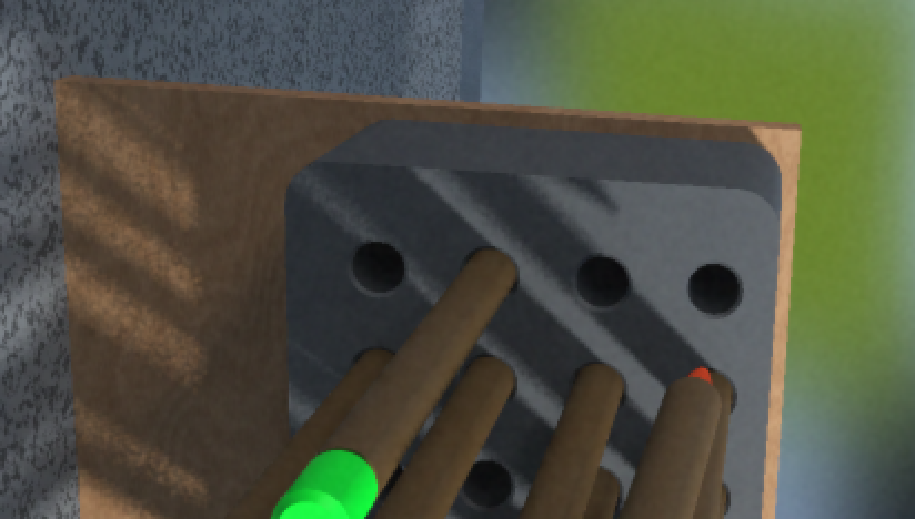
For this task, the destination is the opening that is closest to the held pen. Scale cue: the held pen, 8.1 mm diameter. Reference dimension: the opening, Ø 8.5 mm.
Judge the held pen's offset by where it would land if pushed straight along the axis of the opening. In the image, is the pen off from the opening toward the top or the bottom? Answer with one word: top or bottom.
bottom
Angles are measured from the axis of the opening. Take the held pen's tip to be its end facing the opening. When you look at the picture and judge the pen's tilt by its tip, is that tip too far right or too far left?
The tip is too far right.
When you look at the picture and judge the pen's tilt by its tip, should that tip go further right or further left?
The tip should go further left.
